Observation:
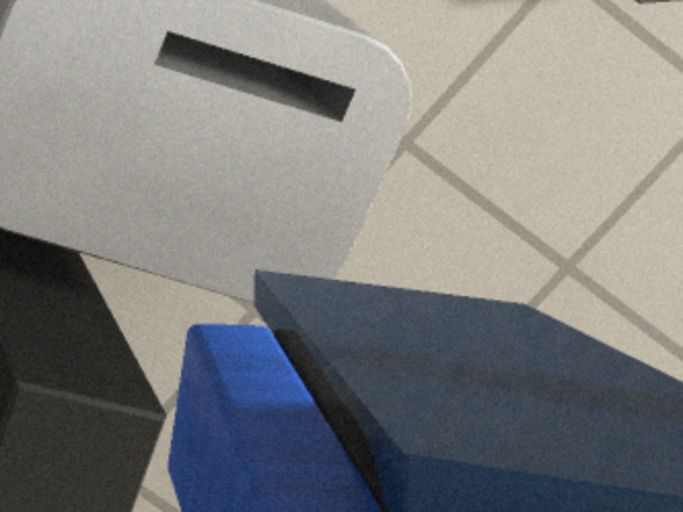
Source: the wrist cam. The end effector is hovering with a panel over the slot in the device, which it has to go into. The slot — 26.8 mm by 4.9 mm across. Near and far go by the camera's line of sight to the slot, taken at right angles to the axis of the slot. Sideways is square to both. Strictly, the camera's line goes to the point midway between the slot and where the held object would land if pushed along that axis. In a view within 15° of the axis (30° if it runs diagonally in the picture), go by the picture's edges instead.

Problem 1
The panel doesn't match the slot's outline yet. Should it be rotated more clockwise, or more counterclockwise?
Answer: It should be rotated more clockwise.
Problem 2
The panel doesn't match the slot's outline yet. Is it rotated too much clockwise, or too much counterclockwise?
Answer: It's rotated too much counterclockwise.
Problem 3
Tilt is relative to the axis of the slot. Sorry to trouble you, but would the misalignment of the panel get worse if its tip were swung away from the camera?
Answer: Yes
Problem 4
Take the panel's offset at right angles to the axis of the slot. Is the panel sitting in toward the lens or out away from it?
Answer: out
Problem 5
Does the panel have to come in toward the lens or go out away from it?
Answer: in
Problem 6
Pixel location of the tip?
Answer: [386, 304]
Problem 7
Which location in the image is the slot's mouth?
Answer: [255, 76]
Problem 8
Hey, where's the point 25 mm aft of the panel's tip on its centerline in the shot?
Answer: [435, 342]
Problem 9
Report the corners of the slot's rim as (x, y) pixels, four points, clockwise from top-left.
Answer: [167, 30], [356, 89], [341, 122], [153, 64]
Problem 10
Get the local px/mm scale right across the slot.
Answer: 7.7
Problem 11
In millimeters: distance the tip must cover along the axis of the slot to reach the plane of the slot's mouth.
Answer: 41 mm
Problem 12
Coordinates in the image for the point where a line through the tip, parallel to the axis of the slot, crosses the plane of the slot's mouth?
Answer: [233, 132]
